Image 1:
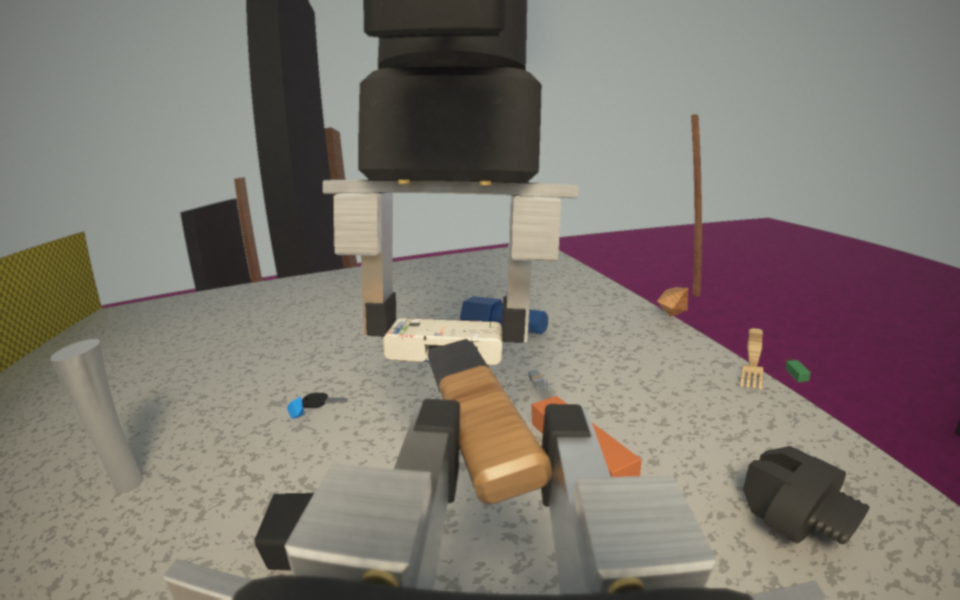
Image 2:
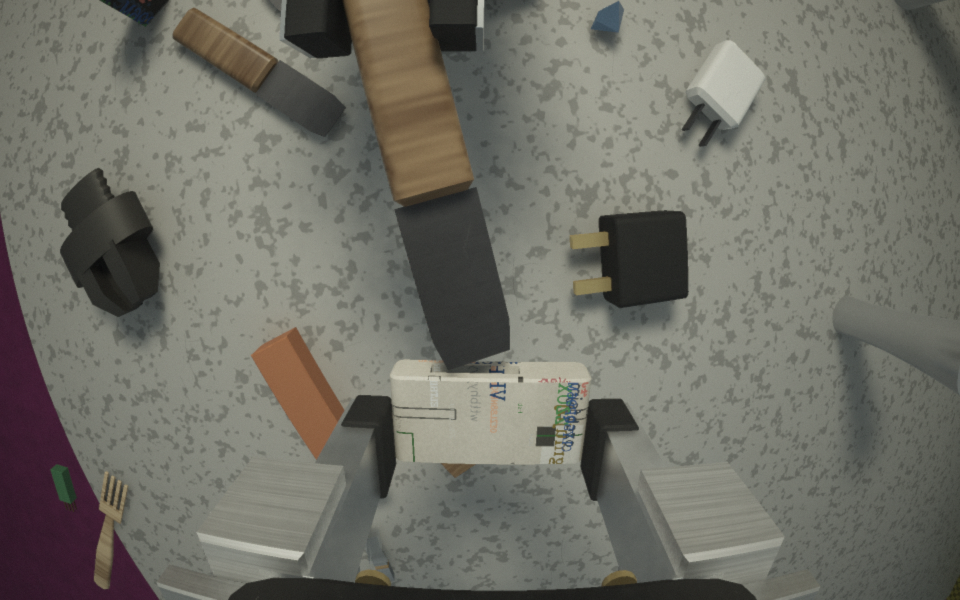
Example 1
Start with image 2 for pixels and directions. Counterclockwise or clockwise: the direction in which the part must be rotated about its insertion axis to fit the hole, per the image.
clockwise
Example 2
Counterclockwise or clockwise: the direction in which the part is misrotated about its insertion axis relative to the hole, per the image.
counterclockwise
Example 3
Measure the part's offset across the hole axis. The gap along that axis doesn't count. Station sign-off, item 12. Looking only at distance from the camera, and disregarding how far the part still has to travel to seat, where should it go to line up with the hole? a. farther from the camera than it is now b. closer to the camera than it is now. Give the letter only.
a
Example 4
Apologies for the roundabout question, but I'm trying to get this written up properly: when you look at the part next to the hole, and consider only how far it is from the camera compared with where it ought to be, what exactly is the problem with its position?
It's too close to the camera
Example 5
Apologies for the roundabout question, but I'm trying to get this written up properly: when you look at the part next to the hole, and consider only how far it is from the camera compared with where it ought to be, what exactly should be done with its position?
Move it farther from the camera
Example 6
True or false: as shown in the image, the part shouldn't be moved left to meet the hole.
False
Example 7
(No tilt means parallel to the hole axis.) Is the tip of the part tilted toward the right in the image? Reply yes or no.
yes
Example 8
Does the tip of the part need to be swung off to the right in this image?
No.
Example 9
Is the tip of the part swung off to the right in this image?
Yes.
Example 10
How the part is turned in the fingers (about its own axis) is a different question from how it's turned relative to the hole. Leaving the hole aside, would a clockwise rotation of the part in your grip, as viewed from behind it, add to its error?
No
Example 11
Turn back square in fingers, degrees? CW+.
+14.8°
